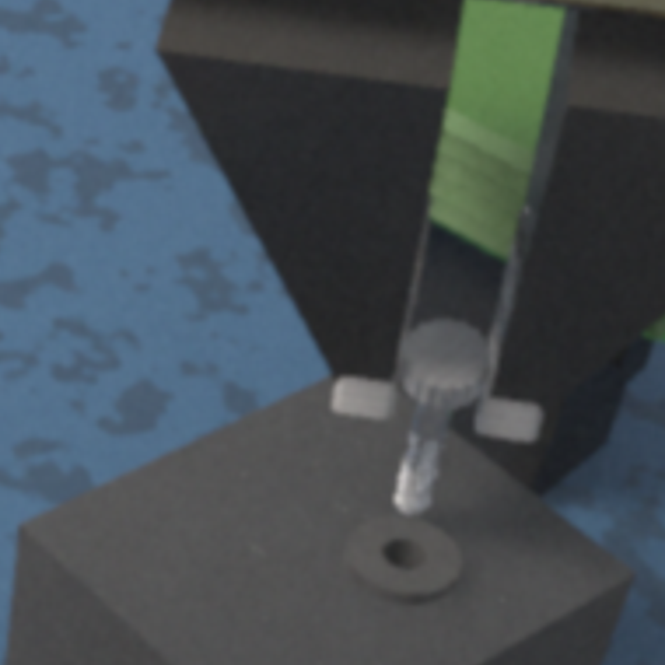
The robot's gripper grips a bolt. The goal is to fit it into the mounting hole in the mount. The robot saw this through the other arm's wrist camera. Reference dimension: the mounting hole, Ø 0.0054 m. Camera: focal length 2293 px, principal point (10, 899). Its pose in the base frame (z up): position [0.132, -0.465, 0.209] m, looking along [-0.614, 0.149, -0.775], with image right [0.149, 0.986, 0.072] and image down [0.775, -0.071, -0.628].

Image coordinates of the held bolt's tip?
(412, 500)
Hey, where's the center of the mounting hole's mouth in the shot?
(404, 554)
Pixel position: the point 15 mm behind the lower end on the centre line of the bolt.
(430, 424)
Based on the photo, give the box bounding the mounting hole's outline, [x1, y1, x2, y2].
[381, 538, 426, 569]
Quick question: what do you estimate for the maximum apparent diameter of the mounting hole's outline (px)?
46
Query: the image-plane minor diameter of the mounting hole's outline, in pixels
30
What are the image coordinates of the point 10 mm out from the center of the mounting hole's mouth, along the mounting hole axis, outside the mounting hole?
(422, 489)
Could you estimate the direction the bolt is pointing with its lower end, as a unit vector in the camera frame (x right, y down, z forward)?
[0.02, 0.42, 0.91]
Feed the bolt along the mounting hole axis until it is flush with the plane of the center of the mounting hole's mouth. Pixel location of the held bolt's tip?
(409, 510)
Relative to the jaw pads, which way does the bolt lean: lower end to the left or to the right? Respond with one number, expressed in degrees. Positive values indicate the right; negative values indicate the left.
-0.5
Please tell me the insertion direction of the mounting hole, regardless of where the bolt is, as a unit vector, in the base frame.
[0.00, 0.00, -1.00]
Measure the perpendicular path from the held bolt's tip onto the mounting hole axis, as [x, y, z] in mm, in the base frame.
[7.5, -2.6, 0.0]
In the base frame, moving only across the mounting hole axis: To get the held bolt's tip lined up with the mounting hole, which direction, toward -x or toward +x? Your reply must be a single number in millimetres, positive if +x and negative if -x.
+7
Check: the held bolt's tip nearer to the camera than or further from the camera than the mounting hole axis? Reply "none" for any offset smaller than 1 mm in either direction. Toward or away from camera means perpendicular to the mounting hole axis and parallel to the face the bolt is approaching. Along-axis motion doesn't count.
Further
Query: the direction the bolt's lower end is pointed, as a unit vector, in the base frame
[-0.22, 0.12, -0.97]
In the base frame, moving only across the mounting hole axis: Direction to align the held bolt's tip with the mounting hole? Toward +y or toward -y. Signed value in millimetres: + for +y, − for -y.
-3
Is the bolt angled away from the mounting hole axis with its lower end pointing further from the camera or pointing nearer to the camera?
Further
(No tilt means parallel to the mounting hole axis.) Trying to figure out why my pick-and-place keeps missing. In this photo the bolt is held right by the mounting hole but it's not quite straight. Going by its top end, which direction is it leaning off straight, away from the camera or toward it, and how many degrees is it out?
Toward the camera, 14.8°
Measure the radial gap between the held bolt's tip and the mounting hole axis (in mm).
8
